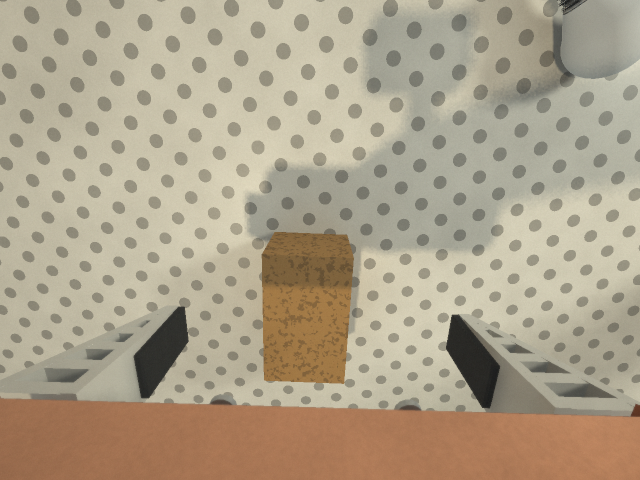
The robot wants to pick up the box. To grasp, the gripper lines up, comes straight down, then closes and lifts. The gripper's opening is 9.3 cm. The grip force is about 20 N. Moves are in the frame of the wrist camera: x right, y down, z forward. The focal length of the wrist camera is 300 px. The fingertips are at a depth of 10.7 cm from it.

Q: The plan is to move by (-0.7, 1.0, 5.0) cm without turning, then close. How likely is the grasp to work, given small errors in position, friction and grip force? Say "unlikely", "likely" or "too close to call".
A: likely

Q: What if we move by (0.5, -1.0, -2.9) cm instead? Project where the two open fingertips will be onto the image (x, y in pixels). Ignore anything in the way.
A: (157, 315) and (515, 325)

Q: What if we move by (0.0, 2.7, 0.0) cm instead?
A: (187, 399) and (448, 406)

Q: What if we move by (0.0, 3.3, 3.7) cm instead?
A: (221, 371) and (415, 377)

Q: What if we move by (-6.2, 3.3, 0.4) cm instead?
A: (26, 410) and (276, 417)

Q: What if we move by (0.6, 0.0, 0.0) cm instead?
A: (205, 323) and (466, 331)

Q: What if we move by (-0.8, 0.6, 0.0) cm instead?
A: (164, 339) and (425, 346)

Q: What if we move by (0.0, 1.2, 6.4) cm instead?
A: (237, 313) and (399, 317)

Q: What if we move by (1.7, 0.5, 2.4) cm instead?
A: (250, 321) and (463, 327)
